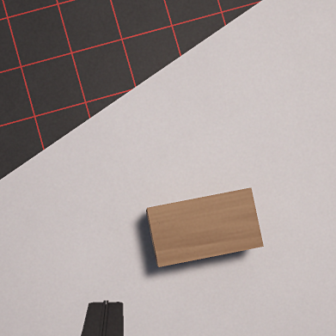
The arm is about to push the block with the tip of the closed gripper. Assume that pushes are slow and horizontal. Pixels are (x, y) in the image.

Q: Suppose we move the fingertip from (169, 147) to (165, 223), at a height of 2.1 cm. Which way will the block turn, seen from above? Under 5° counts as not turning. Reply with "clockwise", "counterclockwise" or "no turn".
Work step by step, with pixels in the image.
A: In the image, it goes mostly down.
The center of mass is at (202, 227).
The push's line passes left of the center of mass.
Pushing down, left of the center of mass, turns it counterclockwise.
Answer: counterclockwise
